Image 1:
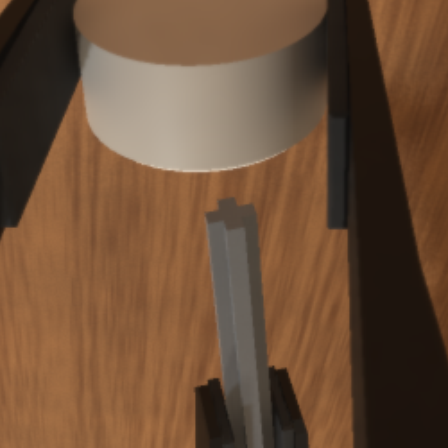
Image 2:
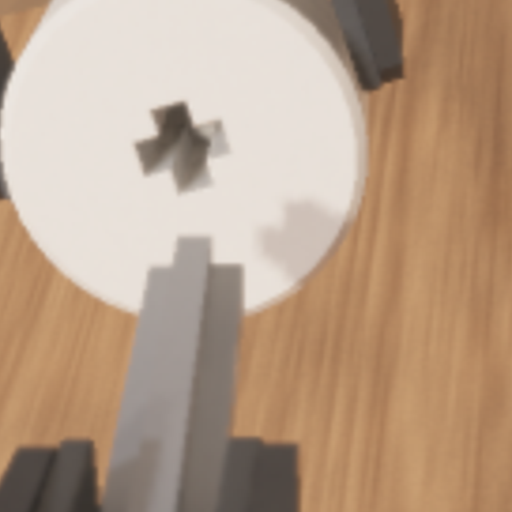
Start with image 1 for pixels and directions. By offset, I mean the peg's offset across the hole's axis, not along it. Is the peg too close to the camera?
No.
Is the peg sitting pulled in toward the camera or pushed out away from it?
Pushed out away from the camera, 4.5 mm.
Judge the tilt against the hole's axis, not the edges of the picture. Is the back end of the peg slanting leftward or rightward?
It slants rightward.
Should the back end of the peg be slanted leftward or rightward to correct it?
It should be slanted leftward.
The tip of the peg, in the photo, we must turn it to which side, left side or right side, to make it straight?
right
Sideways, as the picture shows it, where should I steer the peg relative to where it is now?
Further left
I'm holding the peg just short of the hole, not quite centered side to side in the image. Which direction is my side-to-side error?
Rightward.
